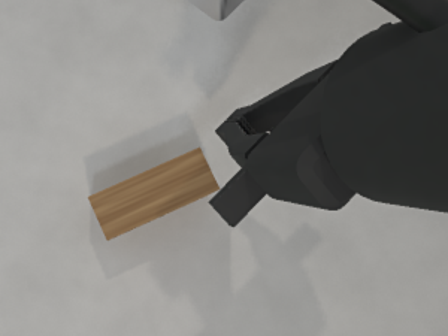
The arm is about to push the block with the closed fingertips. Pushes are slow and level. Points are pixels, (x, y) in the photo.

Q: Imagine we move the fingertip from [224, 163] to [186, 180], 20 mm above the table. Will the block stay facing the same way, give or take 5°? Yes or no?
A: Yes
